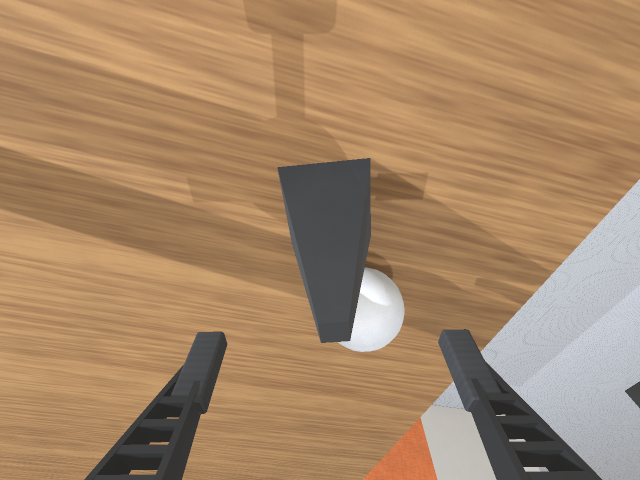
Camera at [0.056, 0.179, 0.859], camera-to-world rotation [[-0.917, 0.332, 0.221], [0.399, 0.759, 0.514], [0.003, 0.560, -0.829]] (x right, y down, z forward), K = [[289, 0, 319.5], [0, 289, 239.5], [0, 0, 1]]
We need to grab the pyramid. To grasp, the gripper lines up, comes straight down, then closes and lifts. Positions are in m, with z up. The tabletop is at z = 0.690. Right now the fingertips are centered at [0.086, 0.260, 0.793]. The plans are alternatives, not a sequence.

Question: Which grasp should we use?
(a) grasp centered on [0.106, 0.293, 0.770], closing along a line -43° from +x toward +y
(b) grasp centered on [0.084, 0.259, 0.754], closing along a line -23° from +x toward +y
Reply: (b)

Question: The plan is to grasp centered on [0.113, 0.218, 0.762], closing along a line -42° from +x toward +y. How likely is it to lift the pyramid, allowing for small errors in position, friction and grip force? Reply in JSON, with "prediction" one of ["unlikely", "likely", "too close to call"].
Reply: {"prediction": "unlikely"}

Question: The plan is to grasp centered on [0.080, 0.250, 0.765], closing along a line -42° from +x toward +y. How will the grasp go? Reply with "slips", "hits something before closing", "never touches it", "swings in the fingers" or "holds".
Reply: slips

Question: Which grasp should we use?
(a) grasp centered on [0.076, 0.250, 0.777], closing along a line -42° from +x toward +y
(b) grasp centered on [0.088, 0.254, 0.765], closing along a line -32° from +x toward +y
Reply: (b)

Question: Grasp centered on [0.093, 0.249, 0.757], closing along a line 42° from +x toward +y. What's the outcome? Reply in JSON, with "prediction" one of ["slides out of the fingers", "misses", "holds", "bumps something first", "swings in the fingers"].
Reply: {"prediction": "slides out of the fingers"}

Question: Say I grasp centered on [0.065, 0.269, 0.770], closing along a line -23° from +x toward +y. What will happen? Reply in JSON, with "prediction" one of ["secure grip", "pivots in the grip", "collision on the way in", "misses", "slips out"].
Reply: {"prediction": "secure grip"}

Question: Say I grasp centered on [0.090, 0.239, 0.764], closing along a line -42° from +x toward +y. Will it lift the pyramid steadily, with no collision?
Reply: No.

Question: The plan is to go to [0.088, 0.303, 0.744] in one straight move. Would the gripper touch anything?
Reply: No.

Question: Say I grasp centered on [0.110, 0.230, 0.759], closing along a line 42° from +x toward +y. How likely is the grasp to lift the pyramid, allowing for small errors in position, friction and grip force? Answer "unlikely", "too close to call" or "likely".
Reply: unlikely

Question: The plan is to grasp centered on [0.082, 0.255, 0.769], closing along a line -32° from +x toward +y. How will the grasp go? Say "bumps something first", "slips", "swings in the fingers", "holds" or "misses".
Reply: holds

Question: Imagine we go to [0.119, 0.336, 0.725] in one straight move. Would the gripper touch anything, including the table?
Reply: Yes.

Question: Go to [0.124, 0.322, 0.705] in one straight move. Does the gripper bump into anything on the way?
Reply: Yes

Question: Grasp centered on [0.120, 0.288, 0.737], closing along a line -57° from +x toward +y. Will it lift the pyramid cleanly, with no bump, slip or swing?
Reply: No.
